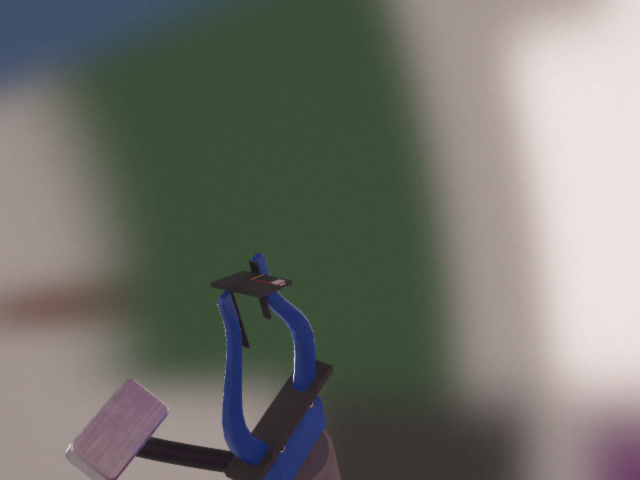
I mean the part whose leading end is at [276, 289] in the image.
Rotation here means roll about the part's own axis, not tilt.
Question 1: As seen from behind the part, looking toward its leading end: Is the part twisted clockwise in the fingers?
No

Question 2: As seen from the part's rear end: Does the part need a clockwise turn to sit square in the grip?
Yes

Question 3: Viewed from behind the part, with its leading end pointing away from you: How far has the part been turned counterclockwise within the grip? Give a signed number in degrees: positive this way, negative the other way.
26.1
